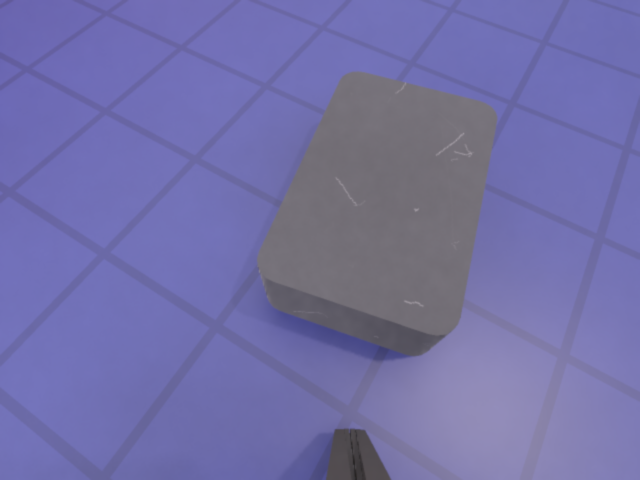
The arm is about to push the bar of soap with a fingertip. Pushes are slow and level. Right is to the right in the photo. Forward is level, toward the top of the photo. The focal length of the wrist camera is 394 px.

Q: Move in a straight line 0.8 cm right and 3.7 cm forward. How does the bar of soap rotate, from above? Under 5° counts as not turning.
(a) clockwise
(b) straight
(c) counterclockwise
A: b

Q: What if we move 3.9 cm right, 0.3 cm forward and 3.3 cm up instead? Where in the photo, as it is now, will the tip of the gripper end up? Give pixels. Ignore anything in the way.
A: (546, 413)

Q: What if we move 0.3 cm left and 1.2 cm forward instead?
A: (338, 388)

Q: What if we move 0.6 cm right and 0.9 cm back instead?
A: (373, 472)

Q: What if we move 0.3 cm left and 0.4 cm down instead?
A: (336, 436)

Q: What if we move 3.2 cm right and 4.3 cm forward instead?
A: (441, 290)

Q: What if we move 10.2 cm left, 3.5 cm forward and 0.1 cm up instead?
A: (18, 310)
